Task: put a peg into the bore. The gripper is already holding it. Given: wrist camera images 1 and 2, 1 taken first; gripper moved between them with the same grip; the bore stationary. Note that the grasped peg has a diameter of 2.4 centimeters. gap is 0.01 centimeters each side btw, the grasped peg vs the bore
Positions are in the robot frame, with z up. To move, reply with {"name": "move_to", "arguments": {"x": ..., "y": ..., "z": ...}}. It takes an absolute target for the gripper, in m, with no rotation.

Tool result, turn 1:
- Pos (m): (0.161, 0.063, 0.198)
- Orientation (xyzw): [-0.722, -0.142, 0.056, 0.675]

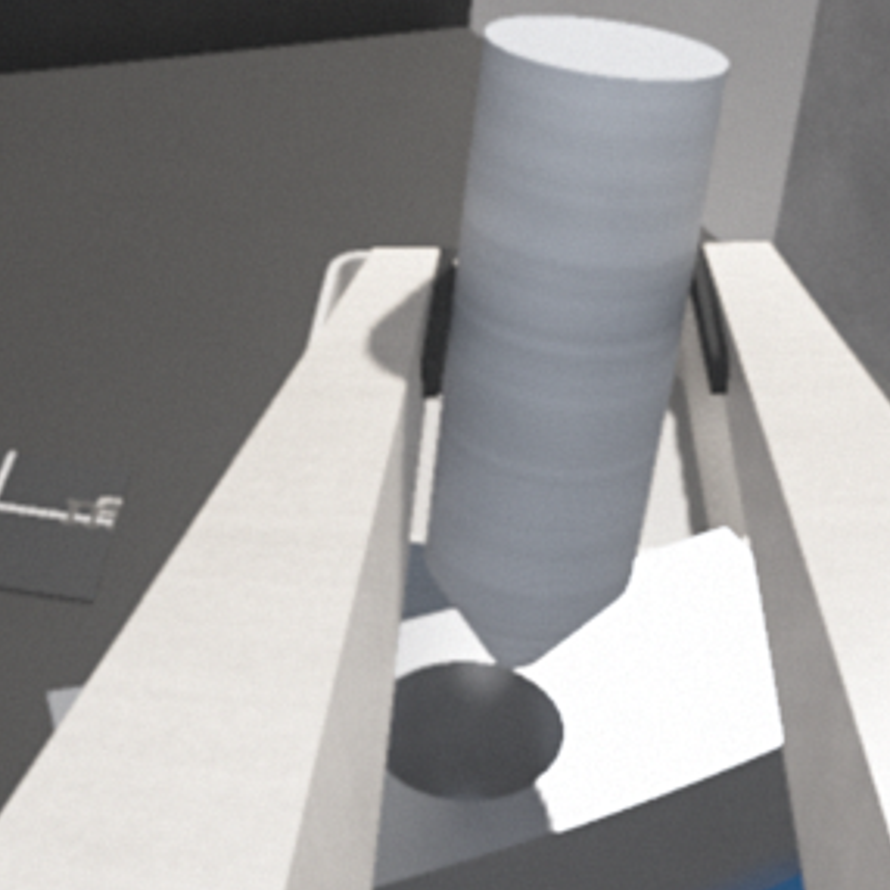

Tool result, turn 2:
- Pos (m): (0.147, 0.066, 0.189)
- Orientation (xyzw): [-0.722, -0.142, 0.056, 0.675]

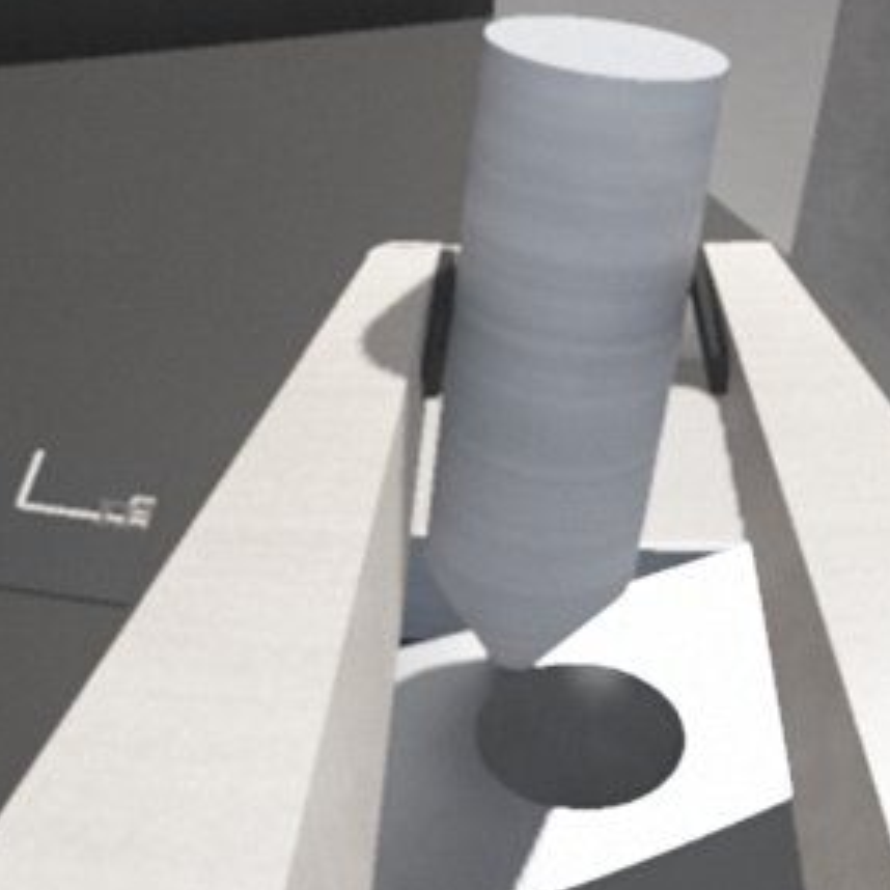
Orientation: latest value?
[-0.722, -0.142, 0.056, 0.675]
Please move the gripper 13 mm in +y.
{"name": "move_to", "arguments": {"x": 0.147, "y": 0.079, "z": 0.189}}
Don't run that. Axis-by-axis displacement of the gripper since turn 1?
(-0.014, 0.003, -0.009)
